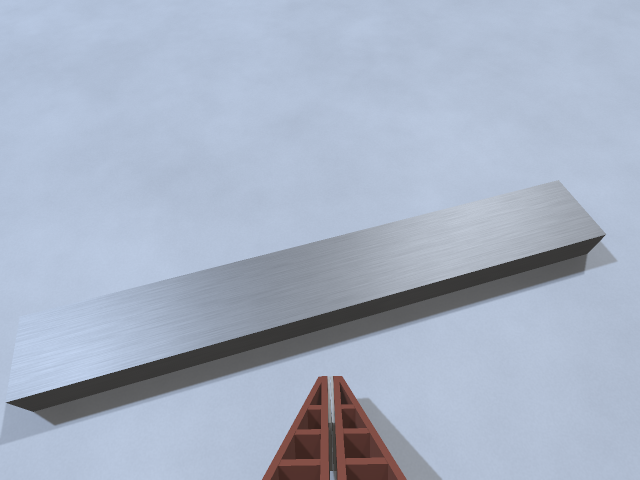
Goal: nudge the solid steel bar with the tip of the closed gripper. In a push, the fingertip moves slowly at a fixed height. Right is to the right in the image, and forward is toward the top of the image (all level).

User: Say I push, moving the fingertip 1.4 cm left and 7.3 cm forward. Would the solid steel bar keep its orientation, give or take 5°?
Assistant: No.

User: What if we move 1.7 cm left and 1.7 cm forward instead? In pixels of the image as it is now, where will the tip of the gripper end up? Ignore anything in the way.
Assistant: [283, 350]
